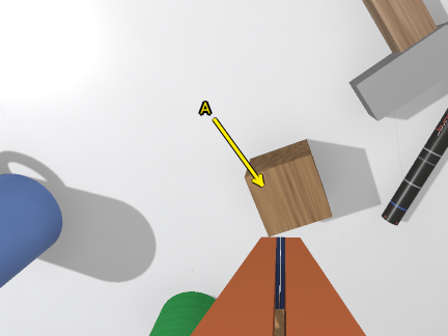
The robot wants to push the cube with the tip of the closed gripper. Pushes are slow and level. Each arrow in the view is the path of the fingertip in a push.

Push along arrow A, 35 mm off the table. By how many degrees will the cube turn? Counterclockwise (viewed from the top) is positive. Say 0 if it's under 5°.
23
